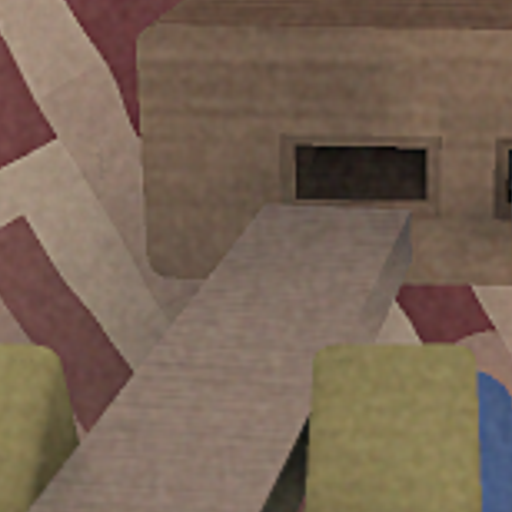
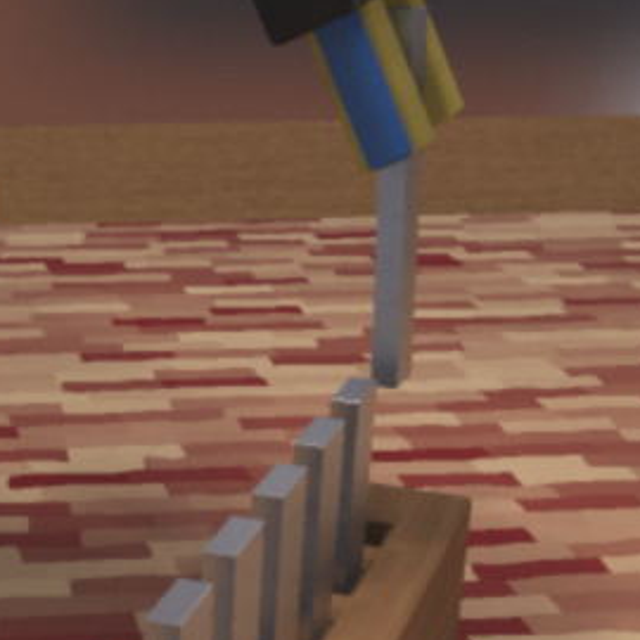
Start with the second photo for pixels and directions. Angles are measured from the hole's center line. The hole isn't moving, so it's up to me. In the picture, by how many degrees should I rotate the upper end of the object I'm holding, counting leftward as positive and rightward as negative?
-2.3°

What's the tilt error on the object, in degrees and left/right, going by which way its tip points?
2.3° right

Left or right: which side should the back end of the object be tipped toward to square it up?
Right

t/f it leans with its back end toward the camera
false

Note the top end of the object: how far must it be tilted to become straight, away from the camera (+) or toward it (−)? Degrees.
-6.9°

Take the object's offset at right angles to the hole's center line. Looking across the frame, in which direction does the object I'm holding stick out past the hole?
To the right.

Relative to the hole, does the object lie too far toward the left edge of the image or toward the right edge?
It lies too far toward the right edge.
